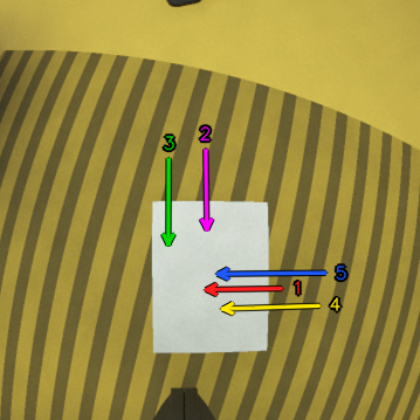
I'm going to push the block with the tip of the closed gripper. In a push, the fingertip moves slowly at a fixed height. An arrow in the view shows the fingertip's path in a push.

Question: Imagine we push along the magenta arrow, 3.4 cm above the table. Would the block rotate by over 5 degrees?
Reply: No.
